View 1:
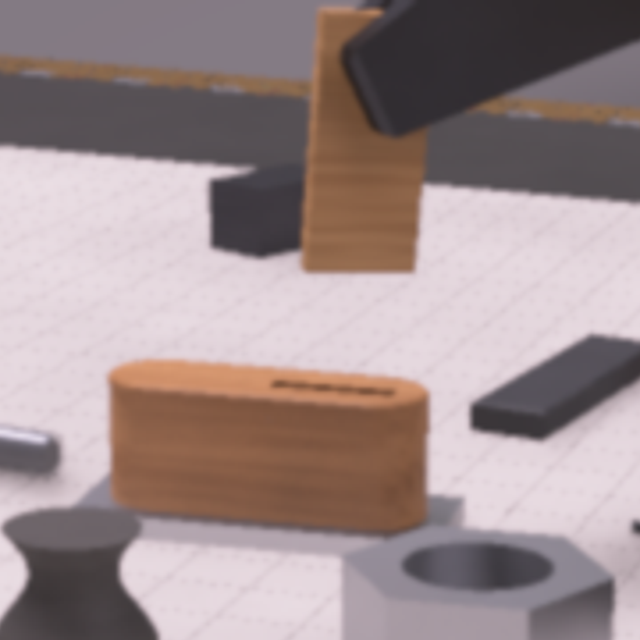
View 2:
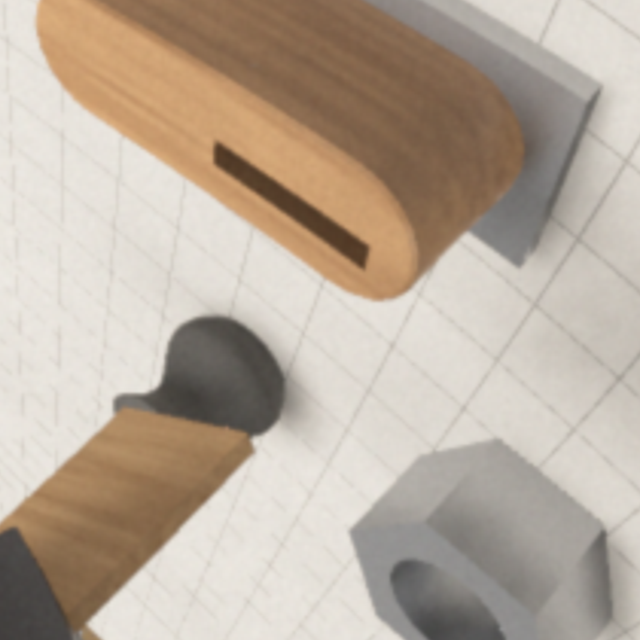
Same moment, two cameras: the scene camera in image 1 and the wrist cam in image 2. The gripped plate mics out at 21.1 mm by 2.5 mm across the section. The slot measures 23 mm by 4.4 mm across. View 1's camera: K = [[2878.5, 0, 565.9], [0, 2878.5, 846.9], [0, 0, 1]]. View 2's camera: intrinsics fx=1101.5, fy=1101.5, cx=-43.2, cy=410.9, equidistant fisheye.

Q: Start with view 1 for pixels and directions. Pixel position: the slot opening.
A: (333, 388)

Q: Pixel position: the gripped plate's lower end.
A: (358, 271)

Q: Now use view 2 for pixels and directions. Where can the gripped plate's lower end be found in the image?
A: (187, 426)

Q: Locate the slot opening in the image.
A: (288, 203)

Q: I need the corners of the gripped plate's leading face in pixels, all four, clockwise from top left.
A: (124, 405), (248, 431), (257, 450), (133, 421)

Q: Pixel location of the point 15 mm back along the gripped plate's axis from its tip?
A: (96, 515)

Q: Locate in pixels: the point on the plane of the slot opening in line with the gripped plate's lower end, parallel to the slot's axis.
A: (324, 301)

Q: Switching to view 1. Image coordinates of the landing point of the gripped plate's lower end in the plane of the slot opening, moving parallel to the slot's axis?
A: (357, 408)

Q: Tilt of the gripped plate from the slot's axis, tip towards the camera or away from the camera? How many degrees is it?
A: 1.3 degrees towards

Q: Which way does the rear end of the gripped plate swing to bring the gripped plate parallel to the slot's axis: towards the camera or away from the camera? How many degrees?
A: 1.3 degrees towards

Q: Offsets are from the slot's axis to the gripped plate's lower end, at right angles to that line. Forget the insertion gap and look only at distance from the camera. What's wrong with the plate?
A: Too close to the camera.

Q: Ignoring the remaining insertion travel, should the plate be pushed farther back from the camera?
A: Yes.

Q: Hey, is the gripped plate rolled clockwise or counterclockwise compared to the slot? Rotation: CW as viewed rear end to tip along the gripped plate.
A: counterclockwise

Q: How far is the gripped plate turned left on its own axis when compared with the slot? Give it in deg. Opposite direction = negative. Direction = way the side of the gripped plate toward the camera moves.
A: -37.2

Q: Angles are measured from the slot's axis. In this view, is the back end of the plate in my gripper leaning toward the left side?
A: No
